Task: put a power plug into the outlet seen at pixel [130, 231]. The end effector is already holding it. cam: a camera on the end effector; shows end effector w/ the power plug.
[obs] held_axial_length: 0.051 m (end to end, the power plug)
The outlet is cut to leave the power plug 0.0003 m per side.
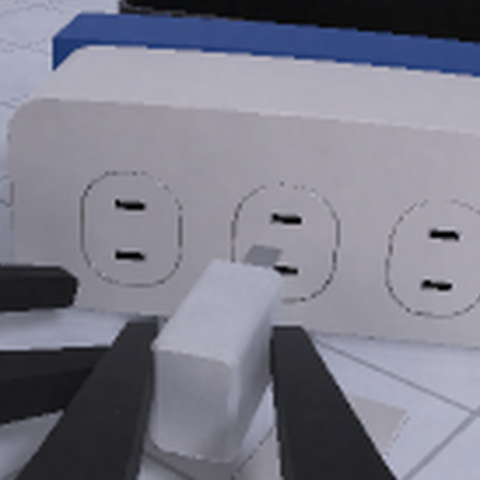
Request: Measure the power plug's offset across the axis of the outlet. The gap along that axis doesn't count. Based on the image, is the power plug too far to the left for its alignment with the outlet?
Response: No

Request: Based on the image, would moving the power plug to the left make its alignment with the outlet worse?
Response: No

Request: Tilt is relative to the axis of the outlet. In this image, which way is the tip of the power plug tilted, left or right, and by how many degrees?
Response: Right, 8 degrees
